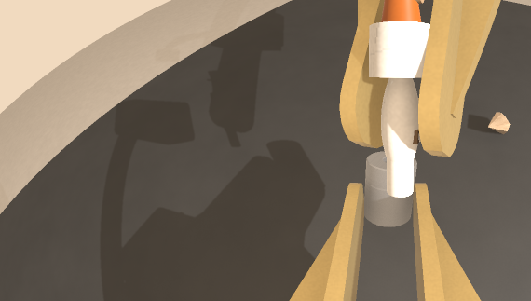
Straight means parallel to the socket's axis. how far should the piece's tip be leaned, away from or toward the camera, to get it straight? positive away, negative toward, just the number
+4.8°
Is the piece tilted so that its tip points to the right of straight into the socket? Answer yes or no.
yes
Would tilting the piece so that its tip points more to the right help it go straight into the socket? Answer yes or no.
no
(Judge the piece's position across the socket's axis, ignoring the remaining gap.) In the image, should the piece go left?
Yes
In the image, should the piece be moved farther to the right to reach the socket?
No
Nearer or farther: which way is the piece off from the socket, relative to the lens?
Nearer
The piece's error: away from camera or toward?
Toward the camera.
